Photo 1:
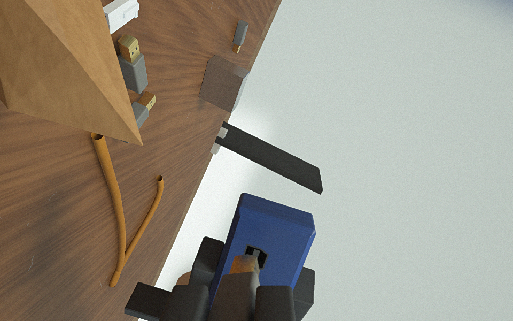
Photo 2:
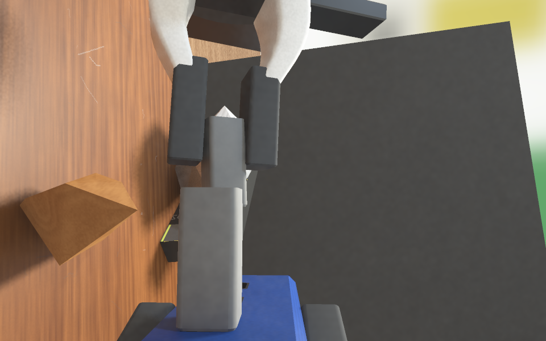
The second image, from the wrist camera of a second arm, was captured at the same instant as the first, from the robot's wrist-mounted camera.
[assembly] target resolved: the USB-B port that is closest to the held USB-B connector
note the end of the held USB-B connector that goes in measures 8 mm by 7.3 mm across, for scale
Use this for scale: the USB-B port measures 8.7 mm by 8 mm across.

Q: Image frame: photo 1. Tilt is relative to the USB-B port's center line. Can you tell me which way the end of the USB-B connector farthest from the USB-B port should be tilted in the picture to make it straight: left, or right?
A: Right

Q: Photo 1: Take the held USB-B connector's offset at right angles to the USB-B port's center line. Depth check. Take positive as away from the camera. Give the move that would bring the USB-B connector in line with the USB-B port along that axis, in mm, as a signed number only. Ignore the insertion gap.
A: +3.7

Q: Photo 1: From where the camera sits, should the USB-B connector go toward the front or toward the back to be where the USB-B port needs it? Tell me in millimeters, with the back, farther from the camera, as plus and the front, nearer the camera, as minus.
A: +3.7 mm

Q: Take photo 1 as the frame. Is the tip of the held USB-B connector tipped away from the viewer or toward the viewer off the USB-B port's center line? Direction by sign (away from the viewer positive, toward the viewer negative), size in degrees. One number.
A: 0

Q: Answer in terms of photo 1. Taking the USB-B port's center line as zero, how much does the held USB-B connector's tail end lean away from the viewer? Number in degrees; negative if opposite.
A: 0

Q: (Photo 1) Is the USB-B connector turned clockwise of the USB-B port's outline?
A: No.

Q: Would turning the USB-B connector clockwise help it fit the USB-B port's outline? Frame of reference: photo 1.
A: Yes.

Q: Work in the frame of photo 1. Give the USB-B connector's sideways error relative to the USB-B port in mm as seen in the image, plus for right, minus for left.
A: -2.1 mm

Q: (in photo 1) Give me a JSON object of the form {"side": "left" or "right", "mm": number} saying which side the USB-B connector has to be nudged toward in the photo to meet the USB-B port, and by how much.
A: {"side": "right", "mm": 2.1}
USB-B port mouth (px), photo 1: (254, 258)
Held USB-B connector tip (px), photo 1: (247, 264)
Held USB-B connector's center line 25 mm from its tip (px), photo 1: (235, 316)
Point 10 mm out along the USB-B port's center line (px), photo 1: (252, 274)
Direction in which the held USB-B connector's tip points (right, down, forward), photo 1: [0.11, -0.27, 0.95]
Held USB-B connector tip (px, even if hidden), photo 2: (225, 248)
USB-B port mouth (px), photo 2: (232, 285)
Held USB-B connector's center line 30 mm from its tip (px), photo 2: (222, 147)
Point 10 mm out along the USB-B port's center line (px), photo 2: (232, 249)
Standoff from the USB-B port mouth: 10.0 mm
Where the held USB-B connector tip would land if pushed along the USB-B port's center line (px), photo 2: (224, 283)
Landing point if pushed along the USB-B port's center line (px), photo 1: (250, 248)
